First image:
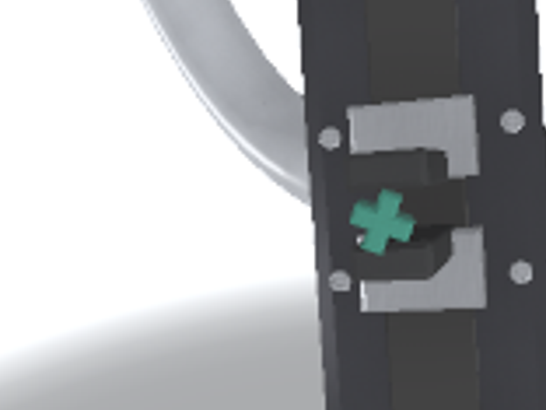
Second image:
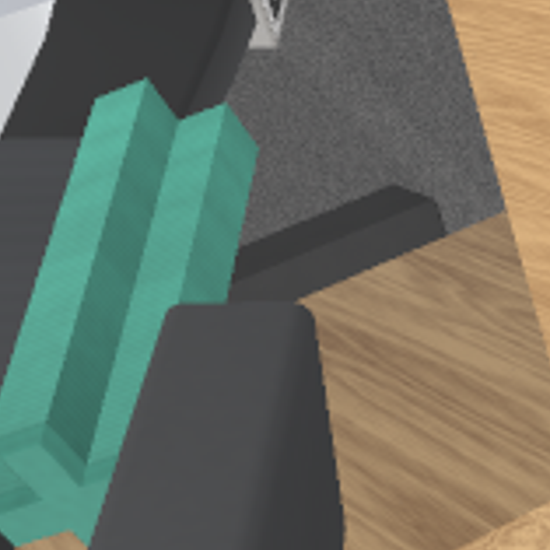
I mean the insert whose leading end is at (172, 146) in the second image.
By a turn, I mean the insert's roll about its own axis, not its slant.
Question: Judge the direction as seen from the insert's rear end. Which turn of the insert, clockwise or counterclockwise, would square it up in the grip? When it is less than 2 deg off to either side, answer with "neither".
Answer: Clockwise
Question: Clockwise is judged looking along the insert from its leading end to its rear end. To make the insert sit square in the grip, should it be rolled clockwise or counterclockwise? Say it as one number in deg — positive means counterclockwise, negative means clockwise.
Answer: 23
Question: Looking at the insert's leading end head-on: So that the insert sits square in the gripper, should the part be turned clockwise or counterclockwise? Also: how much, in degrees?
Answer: 23 deg counterclockwise
